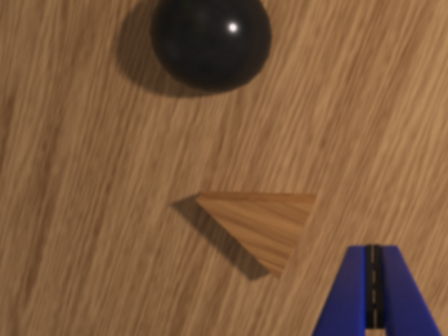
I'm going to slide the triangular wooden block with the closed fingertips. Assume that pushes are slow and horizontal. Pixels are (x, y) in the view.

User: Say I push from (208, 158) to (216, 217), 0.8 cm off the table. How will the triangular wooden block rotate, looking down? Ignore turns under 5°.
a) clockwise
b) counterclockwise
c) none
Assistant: b
